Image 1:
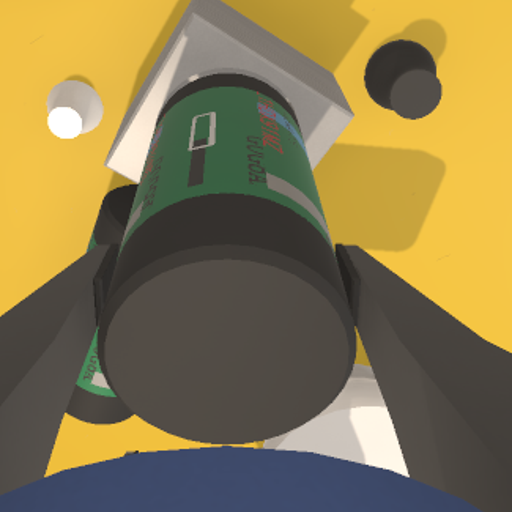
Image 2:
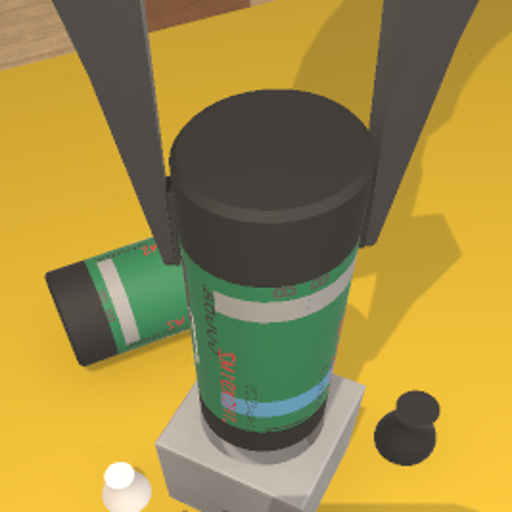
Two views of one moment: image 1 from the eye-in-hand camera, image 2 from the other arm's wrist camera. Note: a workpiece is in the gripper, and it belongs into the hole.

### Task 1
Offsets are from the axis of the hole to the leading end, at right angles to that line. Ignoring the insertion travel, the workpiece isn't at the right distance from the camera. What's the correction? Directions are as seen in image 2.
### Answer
Bring it closer to the camera.
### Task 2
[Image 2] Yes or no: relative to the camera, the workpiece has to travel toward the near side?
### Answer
Yes
